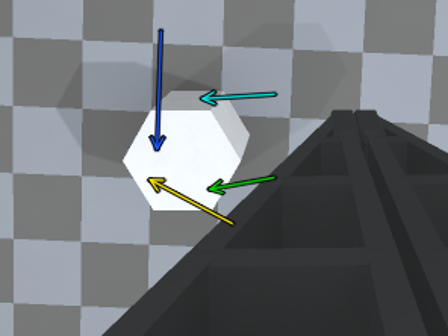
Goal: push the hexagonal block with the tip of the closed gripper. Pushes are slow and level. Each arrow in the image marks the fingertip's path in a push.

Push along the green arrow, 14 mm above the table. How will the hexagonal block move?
It slides, and turns clockwise by about 30° (seen from above).
